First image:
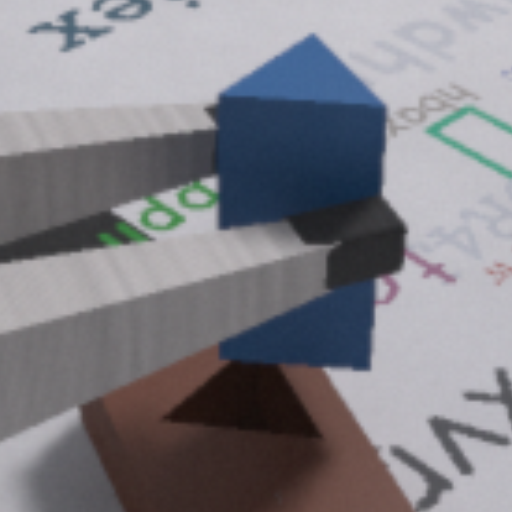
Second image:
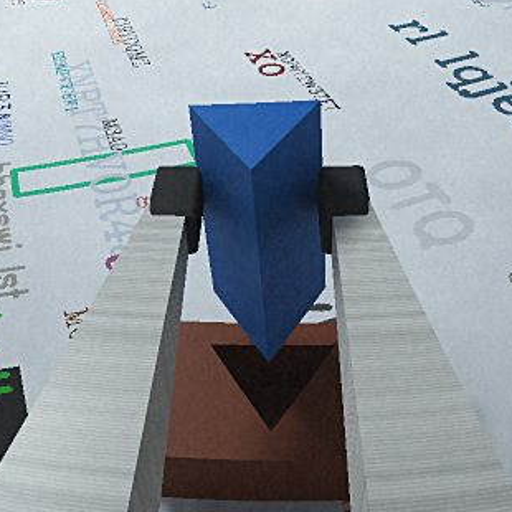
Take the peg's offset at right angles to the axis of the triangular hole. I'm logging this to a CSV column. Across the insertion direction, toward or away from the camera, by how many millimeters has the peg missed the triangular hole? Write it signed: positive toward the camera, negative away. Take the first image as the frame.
-4
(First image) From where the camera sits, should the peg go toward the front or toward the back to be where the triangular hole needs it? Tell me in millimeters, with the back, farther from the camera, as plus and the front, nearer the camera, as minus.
-4 mm
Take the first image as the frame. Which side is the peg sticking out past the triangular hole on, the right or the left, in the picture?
right
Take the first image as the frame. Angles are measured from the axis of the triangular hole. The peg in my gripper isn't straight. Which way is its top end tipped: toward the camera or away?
Away from the camera.
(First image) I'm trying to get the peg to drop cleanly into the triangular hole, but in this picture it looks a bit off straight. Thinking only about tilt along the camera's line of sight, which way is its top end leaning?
Away from the camera
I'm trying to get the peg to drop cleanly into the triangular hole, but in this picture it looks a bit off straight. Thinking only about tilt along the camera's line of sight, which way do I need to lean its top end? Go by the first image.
Toward the camera
